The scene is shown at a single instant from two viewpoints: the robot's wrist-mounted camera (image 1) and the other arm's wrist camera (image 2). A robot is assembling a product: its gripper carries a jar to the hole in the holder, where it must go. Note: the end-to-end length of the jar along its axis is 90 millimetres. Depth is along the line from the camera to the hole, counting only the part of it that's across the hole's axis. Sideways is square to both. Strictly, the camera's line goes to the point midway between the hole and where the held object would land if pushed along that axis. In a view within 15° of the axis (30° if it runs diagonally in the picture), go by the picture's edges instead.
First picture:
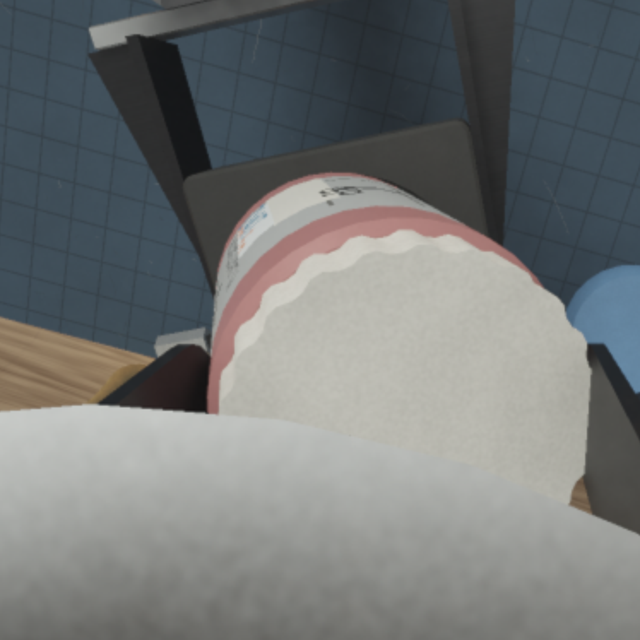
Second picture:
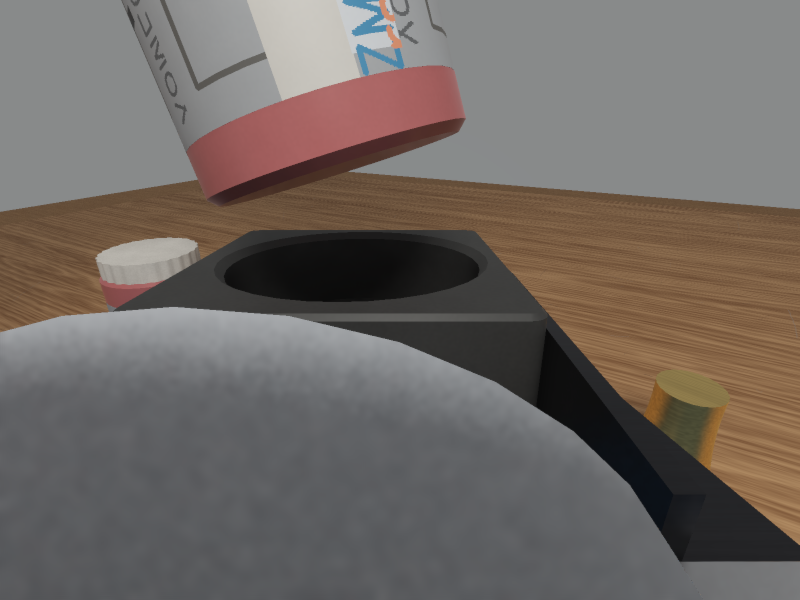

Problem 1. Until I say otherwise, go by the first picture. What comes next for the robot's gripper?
Swing the jar's rear end 14° left and 10° to the far side, pivoting on its leading end. Shift the jar 4.0 mm right and 6.7 mm to the far side. Then slide it straight in.
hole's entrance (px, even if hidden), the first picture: (354, 300)
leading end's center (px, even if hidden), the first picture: (340, 294)
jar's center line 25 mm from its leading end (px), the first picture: (354, 321)
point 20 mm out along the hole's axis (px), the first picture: (343, 319)
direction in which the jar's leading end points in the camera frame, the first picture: [-0.27, -0.37, 0.89]
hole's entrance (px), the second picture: (354, 256)
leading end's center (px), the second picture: (341, 169)
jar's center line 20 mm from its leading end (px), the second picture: (311, 80)
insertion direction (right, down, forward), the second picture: [0.00, 0.94, 0.34]
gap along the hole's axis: 23.1 mm
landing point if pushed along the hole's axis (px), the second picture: (345, 264)
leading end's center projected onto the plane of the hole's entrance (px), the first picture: (353, 273)
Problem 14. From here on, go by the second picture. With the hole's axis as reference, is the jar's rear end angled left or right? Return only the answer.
left
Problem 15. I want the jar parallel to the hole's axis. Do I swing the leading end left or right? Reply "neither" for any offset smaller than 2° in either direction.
left
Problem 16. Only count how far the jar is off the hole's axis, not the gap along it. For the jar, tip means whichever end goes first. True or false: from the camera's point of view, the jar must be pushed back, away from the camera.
True
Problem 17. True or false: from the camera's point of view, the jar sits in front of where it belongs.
True
